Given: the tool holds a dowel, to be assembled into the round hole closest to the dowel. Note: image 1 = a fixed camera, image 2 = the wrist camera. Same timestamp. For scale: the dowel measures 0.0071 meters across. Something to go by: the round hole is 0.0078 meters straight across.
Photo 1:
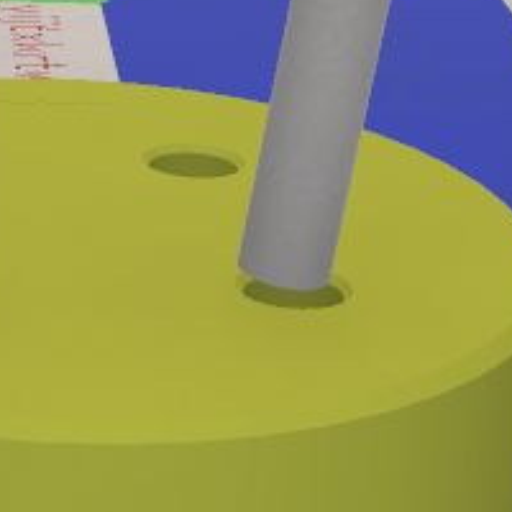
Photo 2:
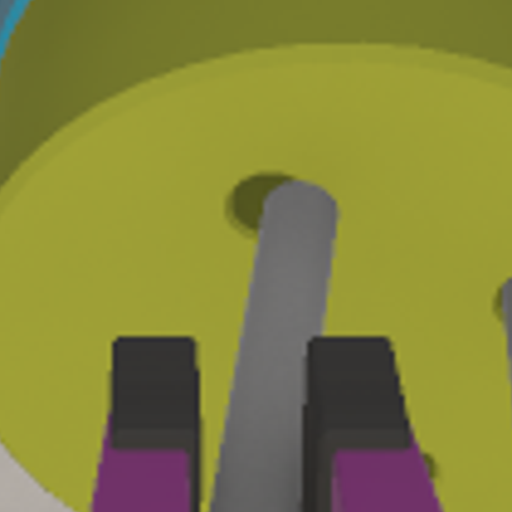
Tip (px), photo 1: (283, 270)
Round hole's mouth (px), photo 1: (293, 286)
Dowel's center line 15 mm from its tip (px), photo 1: (322, 85)
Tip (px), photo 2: (300, 211)
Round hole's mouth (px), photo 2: (271, 207)
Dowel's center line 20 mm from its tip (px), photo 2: (279, 347)
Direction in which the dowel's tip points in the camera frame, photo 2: [0.16, -0.63, 0.76]
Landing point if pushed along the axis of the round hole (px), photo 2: (300, 194)
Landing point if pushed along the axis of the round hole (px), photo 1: (281, 301)

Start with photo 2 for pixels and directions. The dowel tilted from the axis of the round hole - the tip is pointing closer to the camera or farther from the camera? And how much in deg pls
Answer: 5° farther

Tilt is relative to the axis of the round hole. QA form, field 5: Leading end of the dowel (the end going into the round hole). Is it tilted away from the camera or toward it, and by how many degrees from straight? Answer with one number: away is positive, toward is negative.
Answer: 5°

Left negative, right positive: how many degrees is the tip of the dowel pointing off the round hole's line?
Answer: 5°

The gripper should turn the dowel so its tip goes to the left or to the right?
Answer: So the tip goes to the left.

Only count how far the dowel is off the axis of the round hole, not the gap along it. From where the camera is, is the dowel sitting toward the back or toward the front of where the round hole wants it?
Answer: front

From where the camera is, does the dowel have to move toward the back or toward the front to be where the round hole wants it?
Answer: back

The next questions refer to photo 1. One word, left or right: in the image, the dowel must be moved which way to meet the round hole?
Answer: right
